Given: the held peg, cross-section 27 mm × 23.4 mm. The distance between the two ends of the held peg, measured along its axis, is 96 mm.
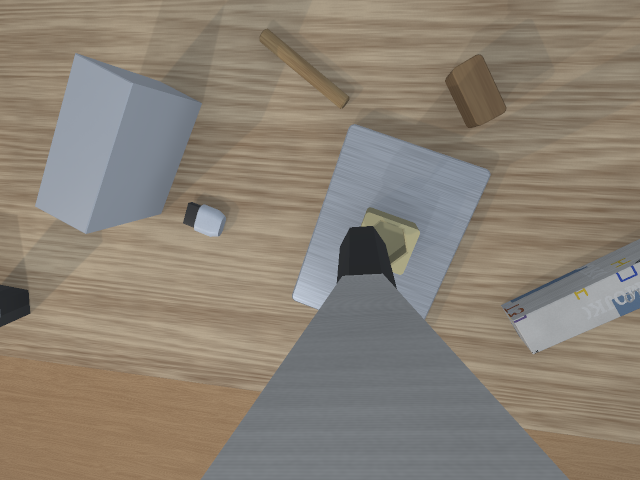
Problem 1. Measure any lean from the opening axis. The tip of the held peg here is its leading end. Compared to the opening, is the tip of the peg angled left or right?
Left.

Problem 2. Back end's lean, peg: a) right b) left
a

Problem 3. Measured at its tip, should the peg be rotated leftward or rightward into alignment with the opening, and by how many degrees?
Rightward, 4°

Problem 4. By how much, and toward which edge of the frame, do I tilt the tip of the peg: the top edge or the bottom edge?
6° toward the bottom edge

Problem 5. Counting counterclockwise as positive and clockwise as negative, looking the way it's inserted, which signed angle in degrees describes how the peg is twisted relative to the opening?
23°

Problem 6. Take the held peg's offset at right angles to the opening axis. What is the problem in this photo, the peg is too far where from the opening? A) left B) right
A

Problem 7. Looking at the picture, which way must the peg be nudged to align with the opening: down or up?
Down
